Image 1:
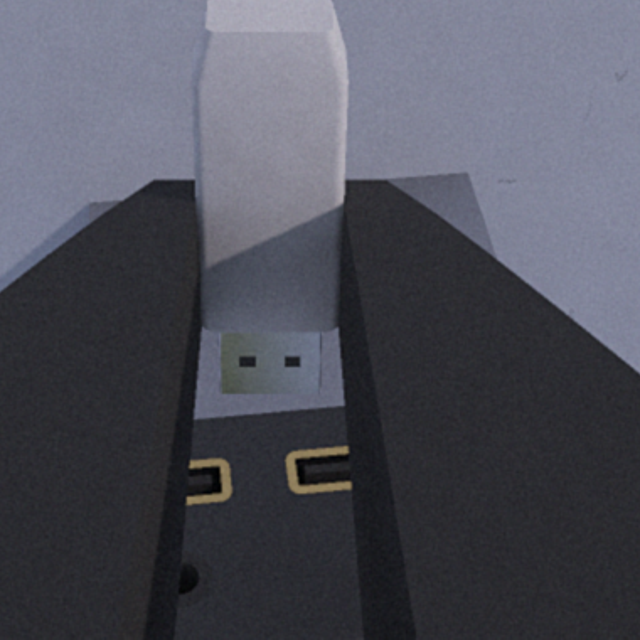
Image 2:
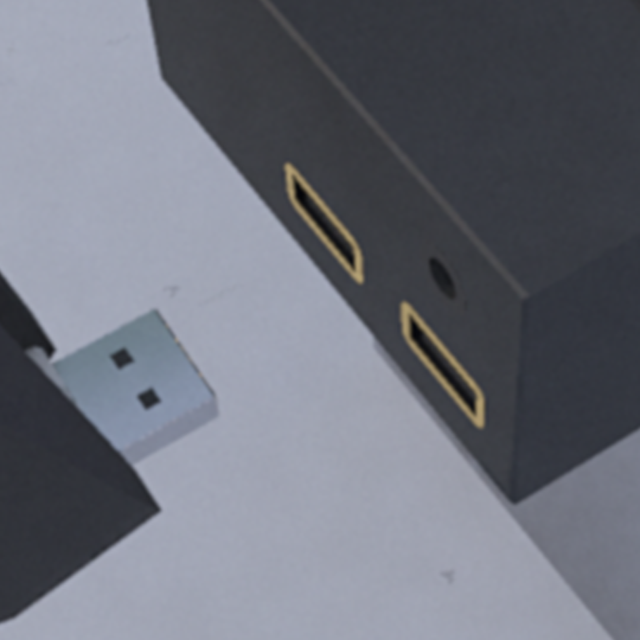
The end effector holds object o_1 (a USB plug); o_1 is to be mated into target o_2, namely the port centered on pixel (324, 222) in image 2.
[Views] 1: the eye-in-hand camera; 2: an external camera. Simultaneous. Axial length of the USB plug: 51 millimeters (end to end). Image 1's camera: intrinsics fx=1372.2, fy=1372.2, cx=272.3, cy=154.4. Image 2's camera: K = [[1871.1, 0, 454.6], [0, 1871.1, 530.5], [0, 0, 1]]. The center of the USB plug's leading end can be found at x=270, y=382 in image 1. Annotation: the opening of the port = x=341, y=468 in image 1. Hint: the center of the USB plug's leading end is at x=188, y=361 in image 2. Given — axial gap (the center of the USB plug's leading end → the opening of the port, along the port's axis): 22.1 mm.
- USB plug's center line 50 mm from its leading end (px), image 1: x=269, y=23
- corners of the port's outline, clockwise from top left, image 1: x=294, y=458, x=384, y=450, x=390, y=478, x=298, y=486
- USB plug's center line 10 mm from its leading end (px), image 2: x=100, y=410
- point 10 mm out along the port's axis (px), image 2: x=244, y=265
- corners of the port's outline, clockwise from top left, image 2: x=291, y=171, x=354, y=246, x=356, y=274, x=294, y=199
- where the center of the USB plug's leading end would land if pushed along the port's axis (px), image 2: x=372, y=259
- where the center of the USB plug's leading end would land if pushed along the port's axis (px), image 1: x=273, y=498
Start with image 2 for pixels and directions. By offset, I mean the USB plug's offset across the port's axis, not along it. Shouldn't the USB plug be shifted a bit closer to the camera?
No
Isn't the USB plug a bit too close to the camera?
Yes
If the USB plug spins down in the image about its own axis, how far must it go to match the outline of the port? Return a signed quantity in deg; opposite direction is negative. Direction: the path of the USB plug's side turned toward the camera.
-6
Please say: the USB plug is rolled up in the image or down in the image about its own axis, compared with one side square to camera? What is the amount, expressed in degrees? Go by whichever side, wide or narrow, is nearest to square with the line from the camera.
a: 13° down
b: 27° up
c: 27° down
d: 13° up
b
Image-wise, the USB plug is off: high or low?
Low
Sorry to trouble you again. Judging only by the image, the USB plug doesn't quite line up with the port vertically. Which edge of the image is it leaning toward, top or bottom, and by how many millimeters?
Bottom, 5.8 mm
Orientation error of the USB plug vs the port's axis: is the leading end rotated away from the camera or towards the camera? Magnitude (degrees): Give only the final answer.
towards, 3°
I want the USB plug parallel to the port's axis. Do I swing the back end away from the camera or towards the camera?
towards
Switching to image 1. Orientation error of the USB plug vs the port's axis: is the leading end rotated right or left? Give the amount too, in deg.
left, 1°
